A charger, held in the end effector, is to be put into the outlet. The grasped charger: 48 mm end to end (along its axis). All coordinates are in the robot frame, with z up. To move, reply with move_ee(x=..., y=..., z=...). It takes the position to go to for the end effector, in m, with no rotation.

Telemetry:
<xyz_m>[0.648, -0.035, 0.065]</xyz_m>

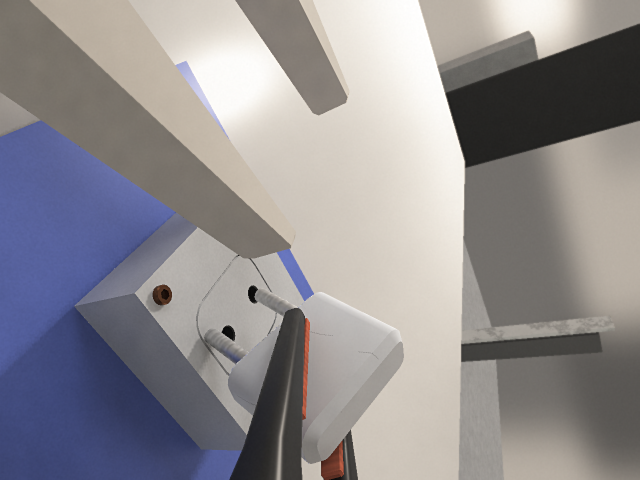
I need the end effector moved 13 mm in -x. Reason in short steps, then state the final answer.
Now at [0.648, -0.035, 0.065]
Move by [-0.013, 0.000, 0.000]
x: 0.648 - 0.013 = 0.635
y: -0.035 + 0.000 = -0.035
z: 0.065 + 0.000 = 0.065
Final answer: move_ee(x=0.635, y=-0.035, z=0.065)
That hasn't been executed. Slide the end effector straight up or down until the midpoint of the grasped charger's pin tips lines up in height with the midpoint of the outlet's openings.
move_ee(x=0.648, y=-0.035, z=0.060)
